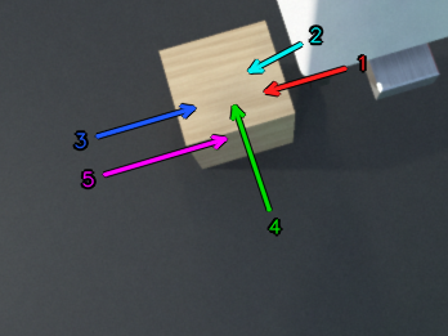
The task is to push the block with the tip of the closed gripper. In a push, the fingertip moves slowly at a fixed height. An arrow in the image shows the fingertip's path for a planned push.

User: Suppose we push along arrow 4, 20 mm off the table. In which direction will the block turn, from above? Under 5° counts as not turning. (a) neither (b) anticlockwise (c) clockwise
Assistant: a
